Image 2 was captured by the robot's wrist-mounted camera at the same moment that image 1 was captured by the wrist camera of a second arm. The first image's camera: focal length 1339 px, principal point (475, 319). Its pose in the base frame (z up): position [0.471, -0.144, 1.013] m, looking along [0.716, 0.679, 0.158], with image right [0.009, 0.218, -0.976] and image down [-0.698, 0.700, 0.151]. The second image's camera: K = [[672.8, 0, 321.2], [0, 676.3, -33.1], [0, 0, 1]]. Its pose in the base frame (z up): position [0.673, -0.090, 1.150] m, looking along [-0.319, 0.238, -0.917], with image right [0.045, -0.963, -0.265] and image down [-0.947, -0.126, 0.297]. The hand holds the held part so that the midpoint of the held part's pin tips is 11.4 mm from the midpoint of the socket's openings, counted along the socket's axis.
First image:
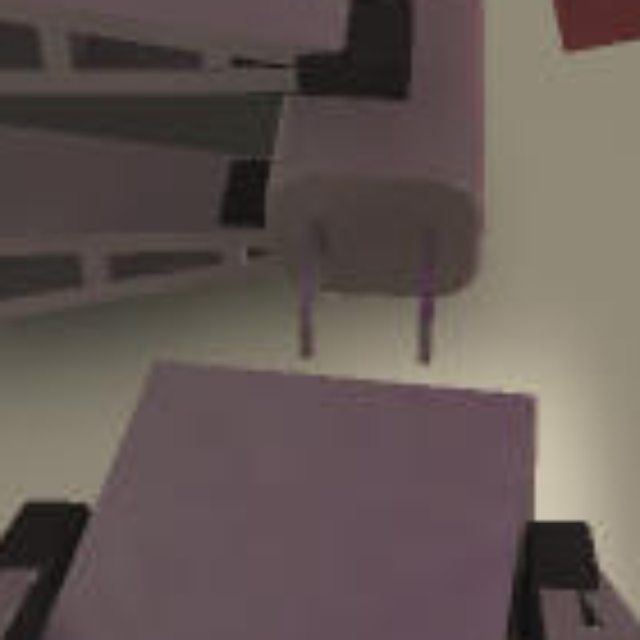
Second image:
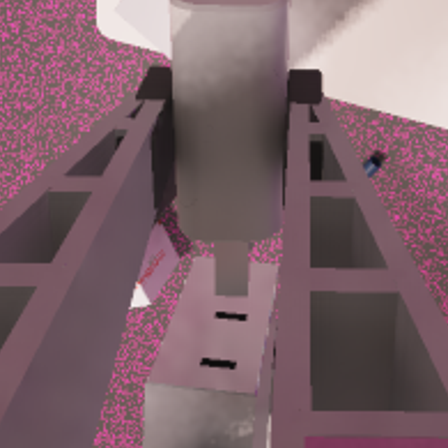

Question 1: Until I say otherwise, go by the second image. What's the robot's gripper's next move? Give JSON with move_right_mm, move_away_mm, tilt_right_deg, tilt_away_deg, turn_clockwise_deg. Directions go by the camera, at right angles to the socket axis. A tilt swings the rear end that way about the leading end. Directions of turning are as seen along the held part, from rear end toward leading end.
{"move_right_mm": -1.3, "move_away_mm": -5.3, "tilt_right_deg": 3, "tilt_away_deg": 7, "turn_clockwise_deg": 4}
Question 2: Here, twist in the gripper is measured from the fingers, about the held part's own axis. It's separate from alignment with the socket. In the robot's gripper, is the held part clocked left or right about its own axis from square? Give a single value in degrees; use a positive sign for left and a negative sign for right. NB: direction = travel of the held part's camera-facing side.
0
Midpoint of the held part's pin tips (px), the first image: (364, 343)
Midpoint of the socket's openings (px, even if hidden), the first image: (290, 423)
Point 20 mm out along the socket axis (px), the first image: (331, 286)
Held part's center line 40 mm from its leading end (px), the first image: (385, 123)
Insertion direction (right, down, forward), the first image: [-0.13, 0.71, -0.69]
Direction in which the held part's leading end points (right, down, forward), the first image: [-0.01, 0.69, -0.72]
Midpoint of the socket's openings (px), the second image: (225, 338)
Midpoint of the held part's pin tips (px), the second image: (235, 270)
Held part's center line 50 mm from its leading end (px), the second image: (233, 45)
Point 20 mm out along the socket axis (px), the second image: (230, 248)
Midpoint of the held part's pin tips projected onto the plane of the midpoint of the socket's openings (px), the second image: (232, 319)
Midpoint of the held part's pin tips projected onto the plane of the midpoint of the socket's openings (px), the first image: (343, 425)
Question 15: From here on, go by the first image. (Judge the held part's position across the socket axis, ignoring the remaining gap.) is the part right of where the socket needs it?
yes
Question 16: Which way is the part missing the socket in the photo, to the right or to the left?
It's missing it to the right.
